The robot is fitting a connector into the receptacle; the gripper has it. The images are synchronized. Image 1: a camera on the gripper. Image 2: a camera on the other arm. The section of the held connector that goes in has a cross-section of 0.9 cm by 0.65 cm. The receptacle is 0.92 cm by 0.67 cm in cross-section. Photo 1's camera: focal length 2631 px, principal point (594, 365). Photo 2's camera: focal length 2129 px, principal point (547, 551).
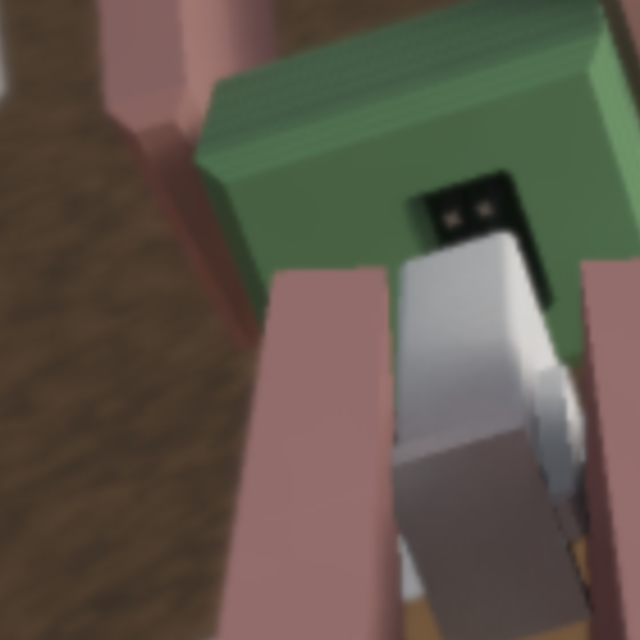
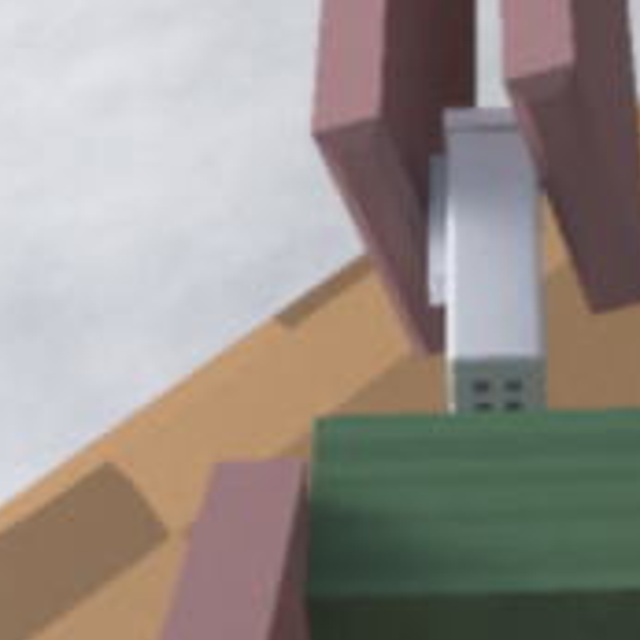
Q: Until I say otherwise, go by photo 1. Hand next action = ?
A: It's lined up and straight, so guide it straight in.
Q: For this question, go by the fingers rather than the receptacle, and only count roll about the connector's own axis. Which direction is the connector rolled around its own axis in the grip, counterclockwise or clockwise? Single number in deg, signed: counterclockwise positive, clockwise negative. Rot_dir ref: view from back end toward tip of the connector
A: 16
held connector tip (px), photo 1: (479, 317)
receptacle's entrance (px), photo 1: (479, 254)
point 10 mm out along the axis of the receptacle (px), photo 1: (481, 322)
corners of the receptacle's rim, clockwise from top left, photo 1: (398, 200), (509, 166), (558, 306), (449, 339)
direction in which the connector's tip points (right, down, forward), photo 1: [-0.05, -0.41, 0.91]
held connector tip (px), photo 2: (498, 408)
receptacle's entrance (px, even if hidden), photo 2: (498, 509)
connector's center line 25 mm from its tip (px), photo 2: (494, 177)
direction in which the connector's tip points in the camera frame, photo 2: [0.03, 0.74, -0.67]
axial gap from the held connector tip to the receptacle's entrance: 9.3 mm
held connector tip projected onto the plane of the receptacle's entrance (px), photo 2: (500, 509)
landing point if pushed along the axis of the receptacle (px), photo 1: (477, 254)
